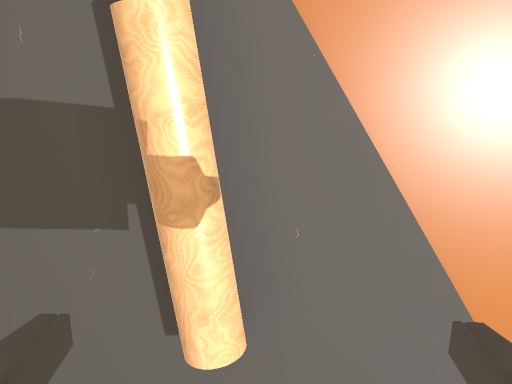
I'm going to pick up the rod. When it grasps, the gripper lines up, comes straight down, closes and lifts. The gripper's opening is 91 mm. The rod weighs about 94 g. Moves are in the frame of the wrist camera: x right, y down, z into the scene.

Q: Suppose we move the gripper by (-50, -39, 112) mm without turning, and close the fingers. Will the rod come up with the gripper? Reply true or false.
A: true

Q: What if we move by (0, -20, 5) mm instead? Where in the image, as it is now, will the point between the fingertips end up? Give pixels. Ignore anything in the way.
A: (259, 247)

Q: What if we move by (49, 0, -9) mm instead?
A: (482, 344)

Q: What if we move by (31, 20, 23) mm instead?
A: (366, 379)
